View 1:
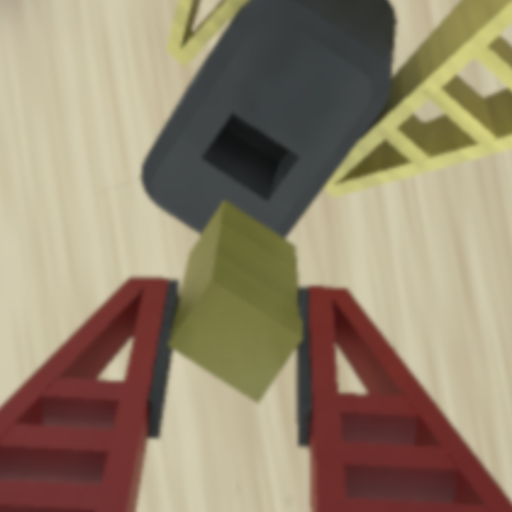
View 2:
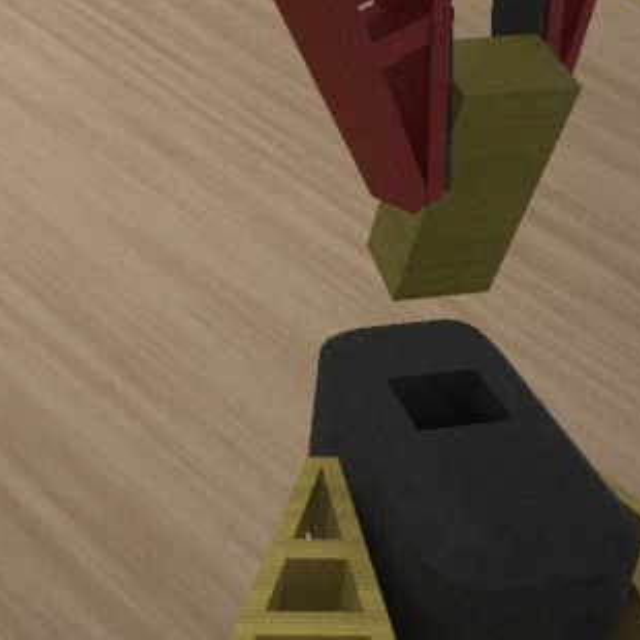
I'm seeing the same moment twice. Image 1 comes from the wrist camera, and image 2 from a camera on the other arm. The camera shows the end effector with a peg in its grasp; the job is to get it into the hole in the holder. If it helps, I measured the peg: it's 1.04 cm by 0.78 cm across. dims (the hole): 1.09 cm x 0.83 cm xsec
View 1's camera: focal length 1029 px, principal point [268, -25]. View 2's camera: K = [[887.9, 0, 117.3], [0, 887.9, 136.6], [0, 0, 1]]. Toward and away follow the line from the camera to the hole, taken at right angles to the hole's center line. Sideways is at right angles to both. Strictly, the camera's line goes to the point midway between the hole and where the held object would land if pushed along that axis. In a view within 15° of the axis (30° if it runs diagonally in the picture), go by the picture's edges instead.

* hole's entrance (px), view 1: [250, 157]
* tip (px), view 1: [242, 249]
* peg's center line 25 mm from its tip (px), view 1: [235, 333]
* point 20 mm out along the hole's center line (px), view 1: [221, 232]
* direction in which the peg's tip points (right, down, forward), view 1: [0.00, -0.06, 1.00]
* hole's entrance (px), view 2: [447, 398]
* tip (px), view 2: [426, 267]
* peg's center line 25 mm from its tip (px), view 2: [495, 81]
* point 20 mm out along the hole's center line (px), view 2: [477, 249]
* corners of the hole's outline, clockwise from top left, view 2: [386, 378], [475, 368], [513, 419], [417, 431]
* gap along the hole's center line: 16.4 mm
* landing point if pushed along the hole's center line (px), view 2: [406, 386]
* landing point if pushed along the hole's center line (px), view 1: [263, 186]
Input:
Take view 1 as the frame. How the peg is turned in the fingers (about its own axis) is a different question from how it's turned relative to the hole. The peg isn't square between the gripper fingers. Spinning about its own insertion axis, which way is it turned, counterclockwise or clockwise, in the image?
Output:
clockwise
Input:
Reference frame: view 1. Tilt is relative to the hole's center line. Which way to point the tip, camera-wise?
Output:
Toward the camera.
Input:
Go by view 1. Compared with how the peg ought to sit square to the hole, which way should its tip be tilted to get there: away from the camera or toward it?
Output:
Toward it
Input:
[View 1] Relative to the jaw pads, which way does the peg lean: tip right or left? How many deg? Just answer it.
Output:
0°
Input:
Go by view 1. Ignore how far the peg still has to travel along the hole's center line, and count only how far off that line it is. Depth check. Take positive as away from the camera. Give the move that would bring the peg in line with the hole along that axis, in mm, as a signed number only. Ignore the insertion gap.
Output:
-3.4
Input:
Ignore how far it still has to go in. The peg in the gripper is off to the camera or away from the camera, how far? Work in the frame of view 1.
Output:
Away from the camera, 3.4 mm.
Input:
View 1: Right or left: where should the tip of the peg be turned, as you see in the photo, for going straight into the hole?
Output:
right
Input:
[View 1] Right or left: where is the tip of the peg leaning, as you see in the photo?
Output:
left
